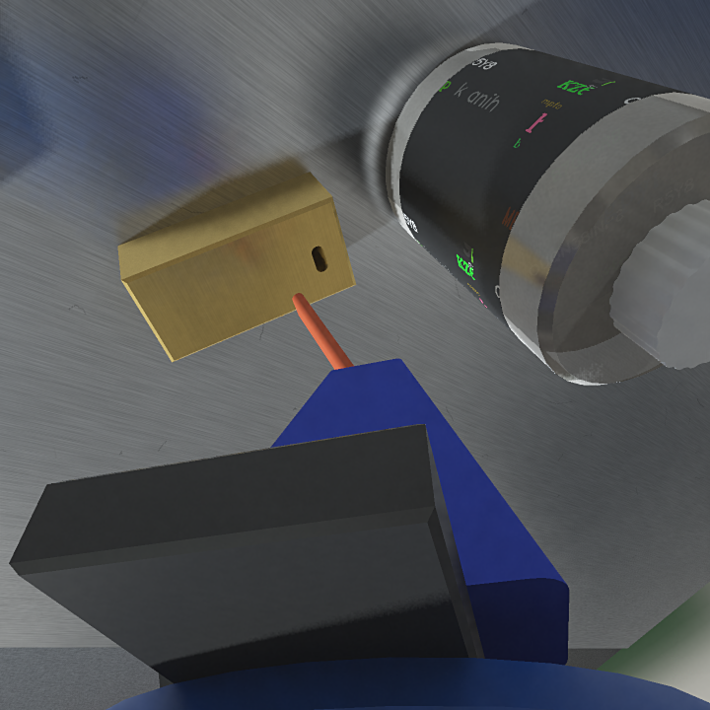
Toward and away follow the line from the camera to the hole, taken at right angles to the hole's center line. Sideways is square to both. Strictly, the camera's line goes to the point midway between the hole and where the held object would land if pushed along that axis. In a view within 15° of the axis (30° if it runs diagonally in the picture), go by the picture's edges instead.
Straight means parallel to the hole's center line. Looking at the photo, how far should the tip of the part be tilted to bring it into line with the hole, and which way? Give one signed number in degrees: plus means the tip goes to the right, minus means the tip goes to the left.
3°
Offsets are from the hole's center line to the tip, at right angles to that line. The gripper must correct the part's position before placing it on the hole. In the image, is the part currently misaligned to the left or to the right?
To the left
